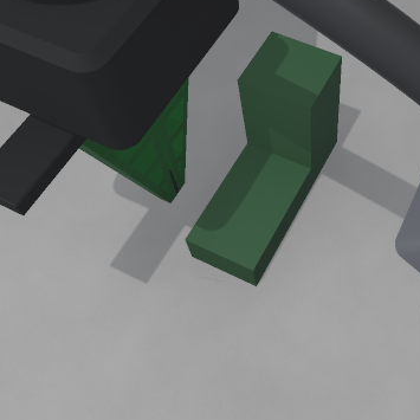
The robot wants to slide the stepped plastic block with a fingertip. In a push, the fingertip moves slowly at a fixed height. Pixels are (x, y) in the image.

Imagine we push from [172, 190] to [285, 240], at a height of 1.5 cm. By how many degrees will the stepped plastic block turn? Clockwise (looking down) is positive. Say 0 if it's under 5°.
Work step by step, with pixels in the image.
In the image, it goes mostly right.
The center of mass is at [278, 148]. Projected to the push's height, it's at [279, 157].
The push's line passes below the center of mass.
Pushing right, below the center of mass, turns it counterclockwise.
Answer: -43
